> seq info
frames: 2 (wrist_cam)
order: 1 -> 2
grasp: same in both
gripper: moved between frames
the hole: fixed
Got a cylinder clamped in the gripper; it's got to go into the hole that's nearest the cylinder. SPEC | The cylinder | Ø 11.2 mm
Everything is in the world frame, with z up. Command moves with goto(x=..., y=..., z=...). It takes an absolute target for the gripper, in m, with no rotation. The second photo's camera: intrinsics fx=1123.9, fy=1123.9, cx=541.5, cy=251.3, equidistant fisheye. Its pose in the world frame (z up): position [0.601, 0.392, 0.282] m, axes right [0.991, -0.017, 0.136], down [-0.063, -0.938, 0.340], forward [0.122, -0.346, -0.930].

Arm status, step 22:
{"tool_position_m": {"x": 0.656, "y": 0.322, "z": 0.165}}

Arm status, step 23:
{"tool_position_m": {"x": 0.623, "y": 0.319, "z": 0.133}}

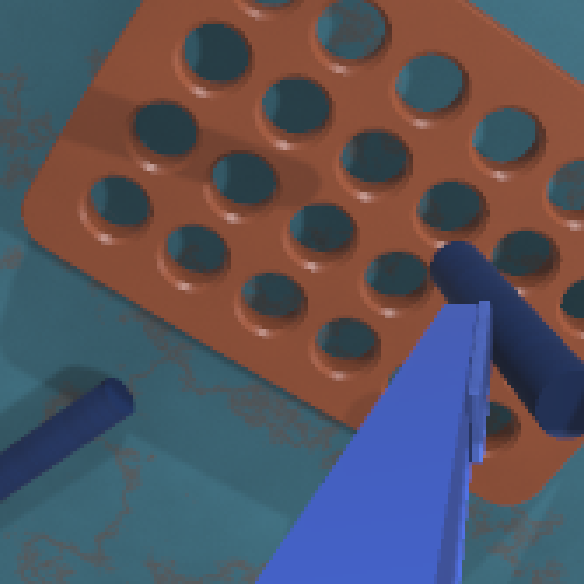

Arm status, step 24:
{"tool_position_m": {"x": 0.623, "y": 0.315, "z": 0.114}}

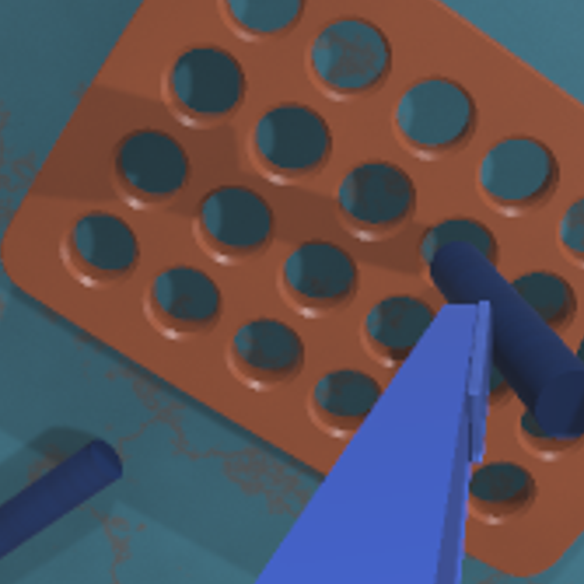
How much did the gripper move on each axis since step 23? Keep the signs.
{"x": 0.000, "y": -0.004, "z": -0.019}
